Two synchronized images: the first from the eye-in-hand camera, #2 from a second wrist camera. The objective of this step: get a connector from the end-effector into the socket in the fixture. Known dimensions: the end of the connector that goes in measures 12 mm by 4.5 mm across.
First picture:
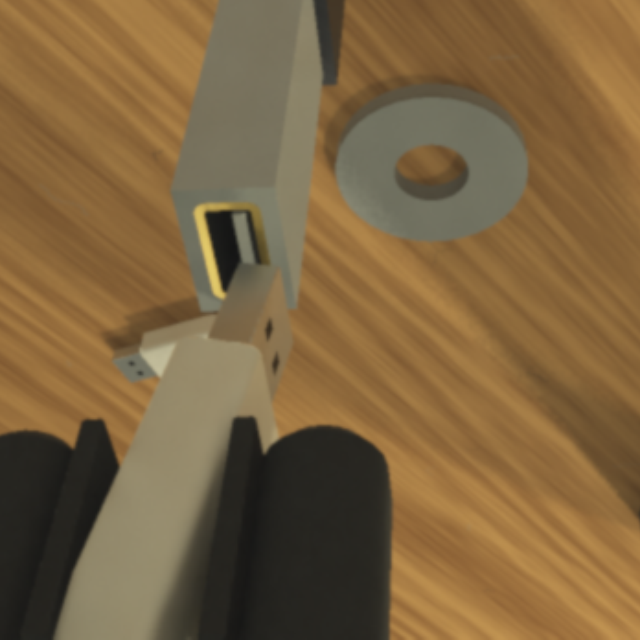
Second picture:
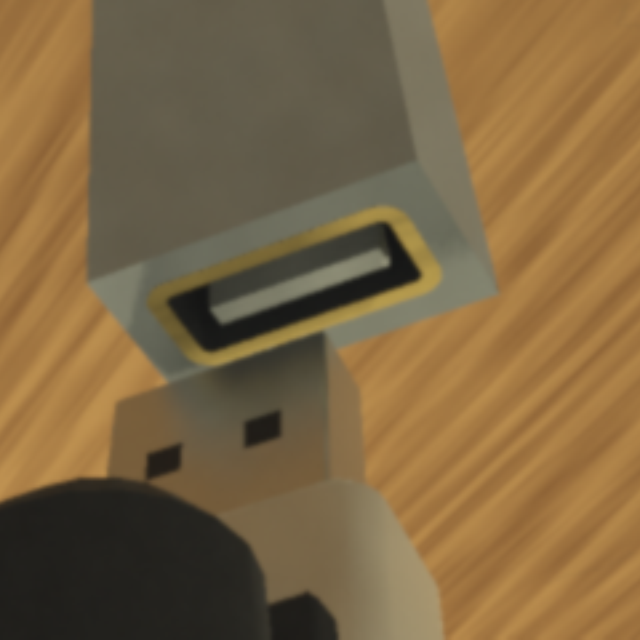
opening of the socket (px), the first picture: (236, 252)
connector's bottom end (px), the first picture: (267, 302)
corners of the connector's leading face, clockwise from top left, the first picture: (238, 260), (280, 265), (294, 342), (255, 336)
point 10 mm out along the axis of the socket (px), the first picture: (223, 325)
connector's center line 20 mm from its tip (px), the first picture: (205, 463)
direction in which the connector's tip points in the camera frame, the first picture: [0.22, -0.61, 0.76]
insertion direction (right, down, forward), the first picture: [0.04, -0.62, 0.79]
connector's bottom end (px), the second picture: (236, 394)
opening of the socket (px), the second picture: (292, 288)
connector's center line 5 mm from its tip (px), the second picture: (234, 467)
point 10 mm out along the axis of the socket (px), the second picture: (312, 457)
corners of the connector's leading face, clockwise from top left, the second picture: (113, 398), (324, 326), (362, 390), (153, 459)
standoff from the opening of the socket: 0.0027 m
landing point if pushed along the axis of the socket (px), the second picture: (233, 352)
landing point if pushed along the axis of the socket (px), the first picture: (270, 283)
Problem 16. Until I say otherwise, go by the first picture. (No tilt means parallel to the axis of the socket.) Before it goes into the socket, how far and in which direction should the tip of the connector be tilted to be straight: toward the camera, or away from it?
3° away from the camera
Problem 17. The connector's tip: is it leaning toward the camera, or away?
toward
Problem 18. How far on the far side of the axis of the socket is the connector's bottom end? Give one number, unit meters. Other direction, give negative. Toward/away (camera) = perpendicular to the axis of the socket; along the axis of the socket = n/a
0.0040
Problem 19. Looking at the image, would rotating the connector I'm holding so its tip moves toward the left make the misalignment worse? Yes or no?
No
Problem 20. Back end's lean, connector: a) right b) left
b
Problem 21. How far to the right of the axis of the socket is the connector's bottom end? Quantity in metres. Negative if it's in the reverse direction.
0.0041
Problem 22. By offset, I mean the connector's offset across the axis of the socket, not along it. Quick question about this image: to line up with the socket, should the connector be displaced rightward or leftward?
It should be displaced leftward.
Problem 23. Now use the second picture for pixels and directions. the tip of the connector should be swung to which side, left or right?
left
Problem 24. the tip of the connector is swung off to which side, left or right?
right
